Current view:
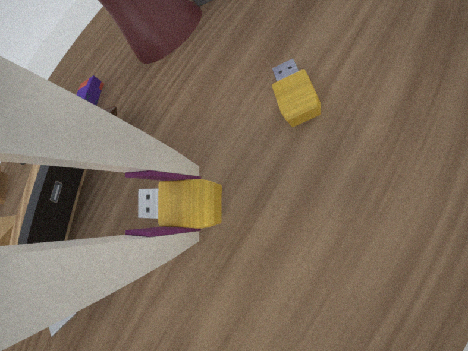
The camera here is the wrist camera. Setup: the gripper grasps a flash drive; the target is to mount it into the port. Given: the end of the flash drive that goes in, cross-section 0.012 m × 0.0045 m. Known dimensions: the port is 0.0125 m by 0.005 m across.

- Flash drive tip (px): (141, 203)
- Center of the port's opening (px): (56, 191)
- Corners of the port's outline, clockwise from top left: (56, 181), (62, 183), (56, 202), (50, 199)
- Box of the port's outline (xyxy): [50, 181, 62, 202]
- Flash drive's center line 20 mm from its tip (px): (179, 203)
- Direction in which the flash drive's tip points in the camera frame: [-0.93, -0.01, 0.37]
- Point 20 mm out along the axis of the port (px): (71, 189)
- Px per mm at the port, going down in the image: 1.6
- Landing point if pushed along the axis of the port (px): (49, 207)
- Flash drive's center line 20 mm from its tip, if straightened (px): (176, 202)
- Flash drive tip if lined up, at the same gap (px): (149, 181)
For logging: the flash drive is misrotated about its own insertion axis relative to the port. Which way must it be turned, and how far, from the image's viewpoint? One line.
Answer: clockwise 20 degrees
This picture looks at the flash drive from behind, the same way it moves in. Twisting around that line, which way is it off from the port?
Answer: Counterclockwise.
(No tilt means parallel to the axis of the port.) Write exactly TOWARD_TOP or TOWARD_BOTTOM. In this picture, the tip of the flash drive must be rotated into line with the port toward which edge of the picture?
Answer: TOWARD_BOTTOM
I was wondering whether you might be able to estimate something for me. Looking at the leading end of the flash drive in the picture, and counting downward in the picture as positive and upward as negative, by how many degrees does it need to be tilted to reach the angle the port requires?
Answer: +2°
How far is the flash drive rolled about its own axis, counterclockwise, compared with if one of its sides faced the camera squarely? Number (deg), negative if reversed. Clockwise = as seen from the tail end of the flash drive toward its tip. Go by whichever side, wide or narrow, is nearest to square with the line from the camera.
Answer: 0
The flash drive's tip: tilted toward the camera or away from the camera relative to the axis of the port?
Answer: Toward
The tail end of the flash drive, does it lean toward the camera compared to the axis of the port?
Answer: No
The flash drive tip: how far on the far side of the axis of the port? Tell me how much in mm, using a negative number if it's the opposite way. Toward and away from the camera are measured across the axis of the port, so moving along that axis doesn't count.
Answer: -5.6
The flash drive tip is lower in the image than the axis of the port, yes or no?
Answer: Yes
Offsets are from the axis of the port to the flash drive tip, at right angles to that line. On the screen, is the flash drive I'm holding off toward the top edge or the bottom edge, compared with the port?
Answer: bottom
